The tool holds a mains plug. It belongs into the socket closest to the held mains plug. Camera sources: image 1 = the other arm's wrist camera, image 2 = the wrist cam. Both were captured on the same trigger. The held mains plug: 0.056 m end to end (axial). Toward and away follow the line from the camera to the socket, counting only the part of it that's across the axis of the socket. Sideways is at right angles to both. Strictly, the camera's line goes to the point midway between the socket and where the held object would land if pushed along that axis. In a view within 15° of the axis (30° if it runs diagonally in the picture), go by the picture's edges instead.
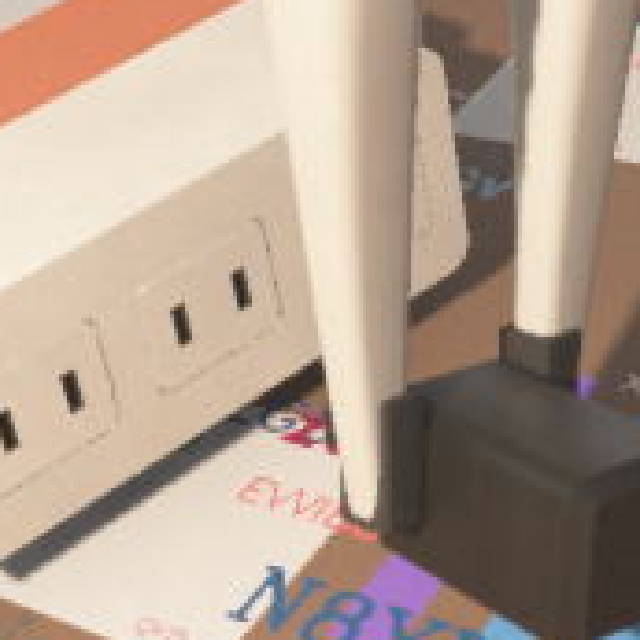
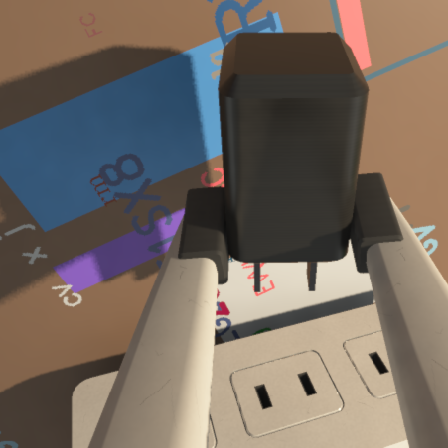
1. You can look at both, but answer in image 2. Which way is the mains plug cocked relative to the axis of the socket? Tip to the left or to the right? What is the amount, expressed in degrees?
left, 1 deg
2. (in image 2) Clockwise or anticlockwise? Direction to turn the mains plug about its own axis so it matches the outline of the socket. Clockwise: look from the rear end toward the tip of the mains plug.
anticlockwise
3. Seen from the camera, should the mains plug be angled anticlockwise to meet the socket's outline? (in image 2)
Yes
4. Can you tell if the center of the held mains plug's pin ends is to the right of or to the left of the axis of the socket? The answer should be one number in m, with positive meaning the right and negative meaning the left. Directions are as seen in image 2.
-0.0004
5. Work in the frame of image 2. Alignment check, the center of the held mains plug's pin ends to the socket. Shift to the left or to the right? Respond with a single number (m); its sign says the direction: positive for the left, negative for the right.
-0.0004
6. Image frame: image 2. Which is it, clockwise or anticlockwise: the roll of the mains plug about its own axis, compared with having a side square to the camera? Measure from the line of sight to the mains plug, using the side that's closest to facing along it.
anticlockwise
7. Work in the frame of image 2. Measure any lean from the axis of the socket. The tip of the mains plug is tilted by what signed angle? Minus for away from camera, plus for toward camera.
-3°
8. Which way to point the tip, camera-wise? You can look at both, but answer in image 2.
Toward the camera.
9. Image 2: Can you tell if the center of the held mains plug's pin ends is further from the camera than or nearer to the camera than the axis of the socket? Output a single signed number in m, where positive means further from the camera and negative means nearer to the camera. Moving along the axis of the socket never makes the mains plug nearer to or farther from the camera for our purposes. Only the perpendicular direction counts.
0.0032
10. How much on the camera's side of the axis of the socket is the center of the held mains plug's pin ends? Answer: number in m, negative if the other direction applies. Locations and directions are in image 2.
-0.0032
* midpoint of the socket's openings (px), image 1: (211, 307)
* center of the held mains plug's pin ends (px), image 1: (358, 409)
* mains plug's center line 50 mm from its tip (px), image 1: (604, 537)
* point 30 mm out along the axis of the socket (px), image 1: (329, 373)
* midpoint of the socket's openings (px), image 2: (285, 389)
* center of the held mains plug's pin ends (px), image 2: (284, 283)
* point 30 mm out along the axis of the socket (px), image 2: (285, 313)
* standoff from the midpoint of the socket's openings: 0.0369 m
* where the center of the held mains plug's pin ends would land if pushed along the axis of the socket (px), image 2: (284, 380)
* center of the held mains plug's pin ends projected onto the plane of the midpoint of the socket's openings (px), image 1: (212, 324)
